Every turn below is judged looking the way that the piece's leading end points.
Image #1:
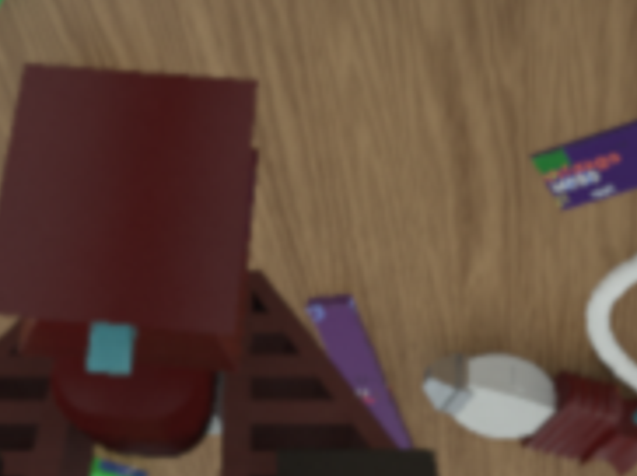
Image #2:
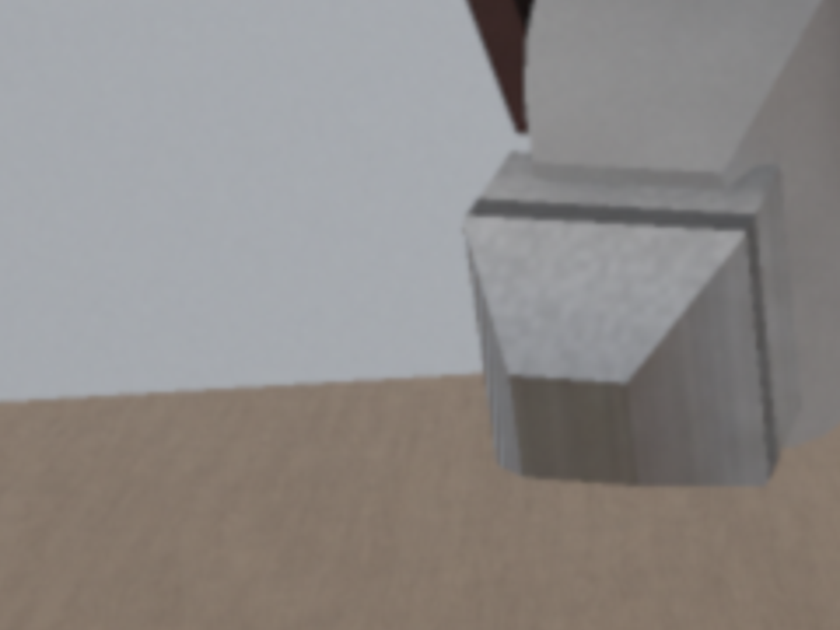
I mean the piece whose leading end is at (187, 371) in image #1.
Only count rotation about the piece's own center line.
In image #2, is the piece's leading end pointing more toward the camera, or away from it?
Toward
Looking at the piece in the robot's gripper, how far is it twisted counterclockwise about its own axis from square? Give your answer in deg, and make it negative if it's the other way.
-5
